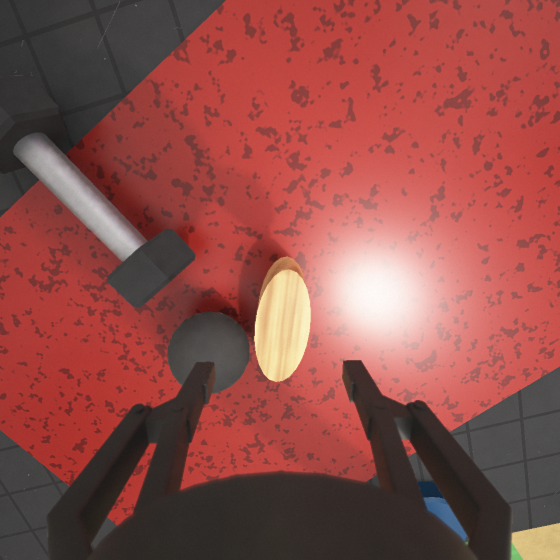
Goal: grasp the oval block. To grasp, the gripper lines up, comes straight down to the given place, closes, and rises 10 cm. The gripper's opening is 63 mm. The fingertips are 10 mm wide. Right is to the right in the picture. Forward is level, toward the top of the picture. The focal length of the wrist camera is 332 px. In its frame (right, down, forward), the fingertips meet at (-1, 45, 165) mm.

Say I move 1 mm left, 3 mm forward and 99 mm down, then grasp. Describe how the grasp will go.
It's held firmly, and lifts cleanly.
